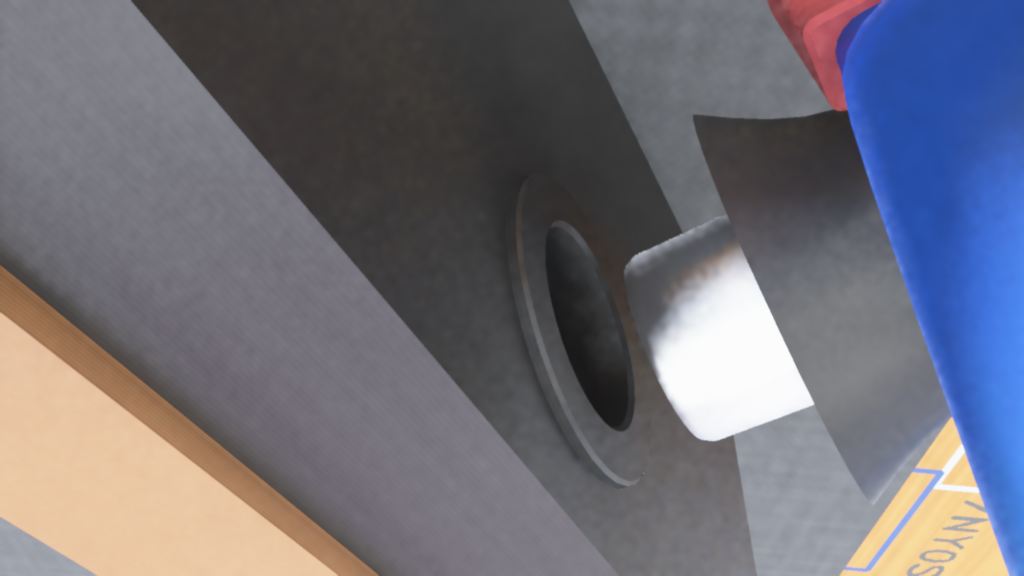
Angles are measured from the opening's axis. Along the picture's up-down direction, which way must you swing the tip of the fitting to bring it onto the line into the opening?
Upward
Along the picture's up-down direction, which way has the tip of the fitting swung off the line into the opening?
Downward
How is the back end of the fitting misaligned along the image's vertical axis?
Tilted up
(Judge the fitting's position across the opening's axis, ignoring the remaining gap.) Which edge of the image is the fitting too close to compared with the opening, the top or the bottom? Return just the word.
bottom
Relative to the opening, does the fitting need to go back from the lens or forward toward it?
Forward toward the lens, 5.3 mm.
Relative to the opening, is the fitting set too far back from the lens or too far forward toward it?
Too far back from the lens, 5.3 mm.
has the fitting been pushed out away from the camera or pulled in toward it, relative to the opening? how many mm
pushed out away from the camera, 5.3 mm
